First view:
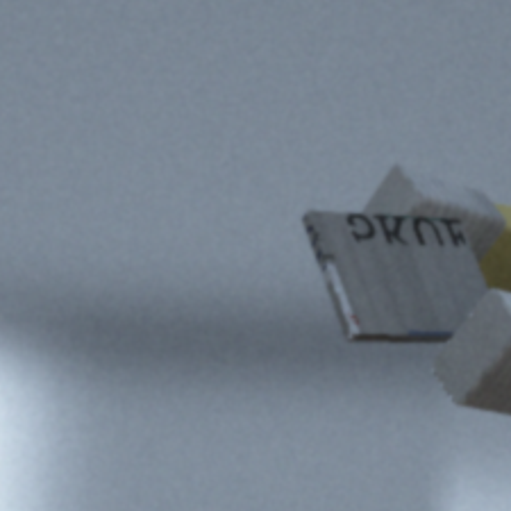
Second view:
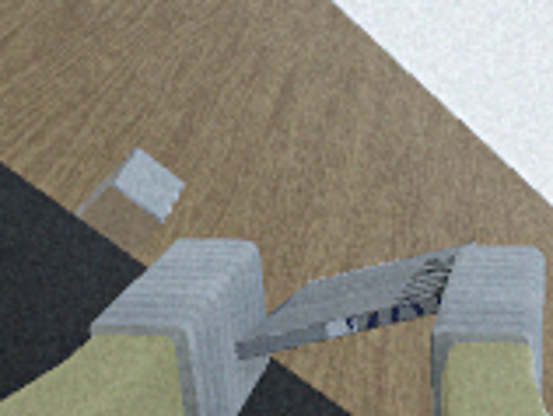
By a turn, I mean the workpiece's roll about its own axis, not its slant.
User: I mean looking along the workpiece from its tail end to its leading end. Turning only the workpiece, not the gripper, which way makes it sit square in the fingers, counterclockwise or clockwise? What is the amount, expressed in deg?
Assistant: clockwise, 15°
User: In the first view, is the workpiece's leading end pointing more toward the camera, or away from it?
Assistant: toward
